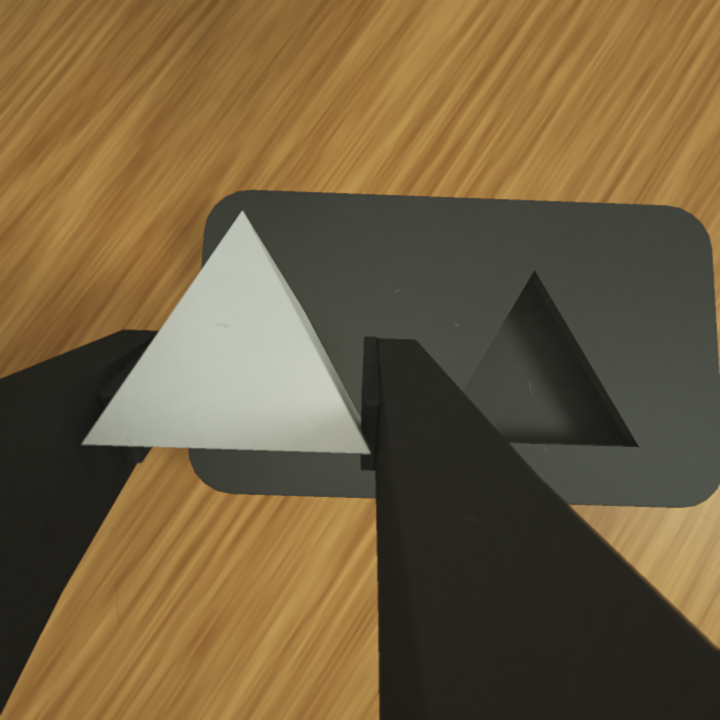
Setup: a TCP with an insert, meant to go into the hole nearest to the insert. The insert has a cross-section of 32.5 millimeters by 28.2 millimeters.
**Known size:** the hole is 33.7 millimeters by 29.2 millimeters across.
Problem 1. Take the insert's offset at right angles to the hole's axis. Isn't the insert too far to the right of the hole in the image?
Yes
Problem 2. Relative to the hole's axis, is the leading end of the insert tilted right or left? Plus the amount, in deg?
0°
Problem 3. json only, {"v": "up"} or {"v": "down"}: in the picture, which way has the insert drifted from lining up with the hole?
{"v": "down"}
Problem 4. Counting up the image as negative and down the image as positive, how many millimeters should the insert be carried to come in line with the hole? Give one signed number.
-2.0 mm
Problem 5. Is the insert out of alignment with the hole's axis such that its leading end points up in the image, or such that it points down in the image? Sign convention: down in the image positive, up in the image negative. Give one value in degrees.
0
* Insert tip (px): [301, 382]
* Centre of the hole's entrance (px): [299, 376]
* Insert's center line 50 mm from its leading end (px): [241, 368]
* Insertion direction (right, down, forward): [-0.01, 0.09, 1.00]
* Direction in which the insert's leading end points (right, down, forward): [-0.01, 0.10, 1.00]
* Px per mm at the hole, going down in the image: 3.6
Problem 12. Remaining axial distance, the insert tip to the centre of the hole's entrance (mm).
Unclear when looking along the axis: probably 0 to 11 mm. A look from the side would help.
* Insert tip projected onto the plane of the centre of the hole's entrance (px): [304, 383]
